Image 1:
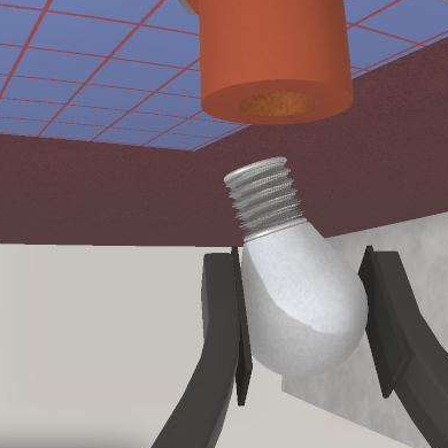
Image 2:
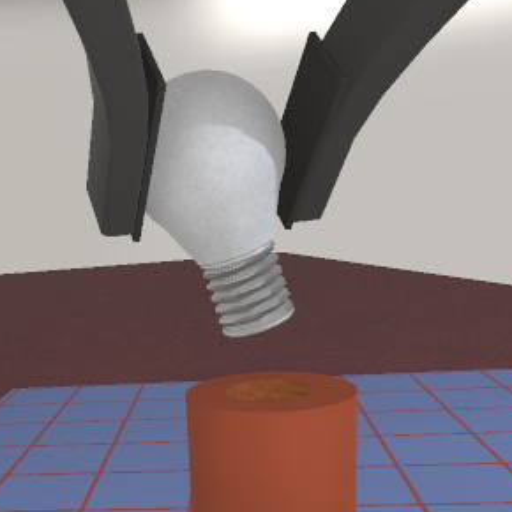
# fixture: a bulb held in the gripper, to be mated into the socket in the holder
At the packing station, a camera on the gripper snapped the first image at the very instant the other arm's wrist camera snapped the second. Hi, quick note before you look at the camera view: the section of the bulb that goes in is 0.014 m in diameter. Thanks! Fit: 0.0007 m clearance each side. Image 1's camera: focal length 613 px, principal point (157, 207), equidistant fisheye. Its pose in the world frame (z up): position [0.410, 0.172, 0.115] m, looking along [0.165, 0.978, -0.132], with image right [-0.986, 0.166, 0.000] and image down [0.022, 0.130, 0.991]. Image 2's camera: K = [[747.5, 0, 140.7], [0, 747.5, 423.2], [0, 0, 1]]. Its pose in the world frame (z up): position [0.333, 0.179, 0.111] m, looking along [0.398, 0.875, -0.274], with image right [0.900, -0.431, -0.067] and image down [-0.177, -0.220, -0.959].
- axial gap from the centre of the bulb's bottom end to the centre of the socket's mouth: 10.1 mm

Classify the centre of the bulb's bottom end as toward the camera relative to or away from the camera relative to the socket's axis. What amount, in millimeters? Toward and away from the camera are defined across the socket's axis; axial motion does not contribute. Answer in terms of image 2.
11.0 mm away

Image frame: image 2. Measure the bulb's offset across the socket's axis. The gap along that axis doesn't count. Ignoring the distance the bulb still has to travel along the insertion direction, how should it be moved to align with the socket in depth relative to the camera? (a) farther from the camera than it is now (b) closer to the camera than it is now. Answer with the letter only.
b
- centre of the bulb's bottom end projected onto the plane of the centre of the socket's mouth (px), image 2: (260, 376)
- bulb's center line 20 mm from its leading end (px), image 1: (285, 261)
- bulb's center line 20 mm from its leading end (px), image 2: (224, 217)
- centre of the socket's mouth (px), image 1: (277, 104)
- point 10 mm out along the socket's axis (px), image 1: (279, 155)
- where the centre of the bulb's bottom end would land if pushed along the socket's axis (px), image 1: (252, 119)

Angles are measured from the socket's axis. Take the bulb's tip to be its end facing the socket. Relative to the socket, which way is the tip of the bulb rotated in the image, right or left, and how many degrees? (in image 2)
Right, 16 degrees

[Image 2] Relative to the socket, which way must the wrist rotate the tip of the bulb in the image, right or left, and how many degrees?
Left, 16 degrees
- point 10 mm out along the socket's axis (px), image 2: (268, 332)

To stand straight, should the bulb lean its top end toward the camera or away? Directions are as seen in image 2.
away

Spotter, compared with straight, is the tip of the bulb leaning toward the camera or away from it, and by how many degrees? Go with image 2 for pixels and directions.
Away from the camera, 7°
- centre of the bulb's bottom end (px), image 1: (254, 167)
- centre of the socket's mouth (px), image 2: (269, 390)
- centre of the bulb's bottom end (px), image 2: (258, 322)
